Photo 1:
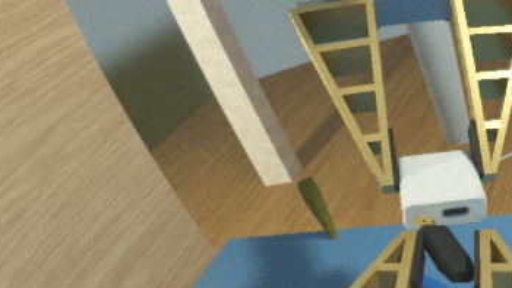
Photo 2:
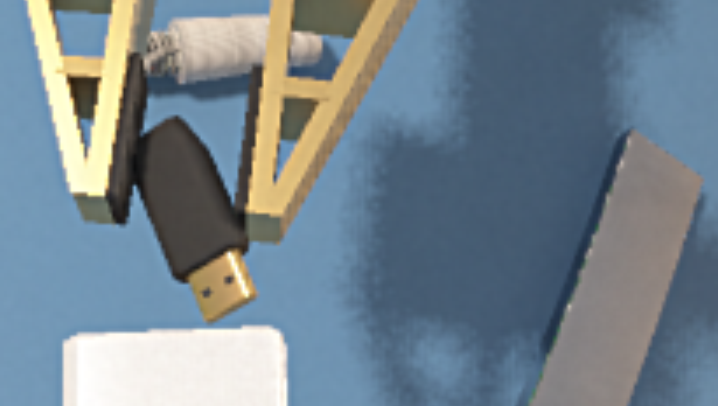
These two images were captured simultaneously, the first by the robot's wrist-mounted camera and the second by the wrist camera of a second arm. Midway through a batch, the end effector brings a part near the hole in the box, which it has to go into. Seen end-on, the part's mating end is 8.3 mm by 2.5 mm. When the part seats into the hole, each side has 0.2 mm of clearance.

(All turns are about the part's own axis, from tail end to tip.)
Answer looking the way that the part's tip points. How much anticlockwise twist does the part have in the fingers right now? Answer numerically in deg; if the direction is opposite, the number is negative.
-29
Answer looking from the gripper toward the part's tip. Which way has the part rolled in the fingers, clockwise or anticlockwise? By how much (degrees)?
29 degrees clockwise
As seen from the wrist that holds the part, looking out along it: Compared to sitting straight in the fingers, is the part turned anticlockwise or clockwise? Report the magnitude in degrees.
29 degrees clockwise
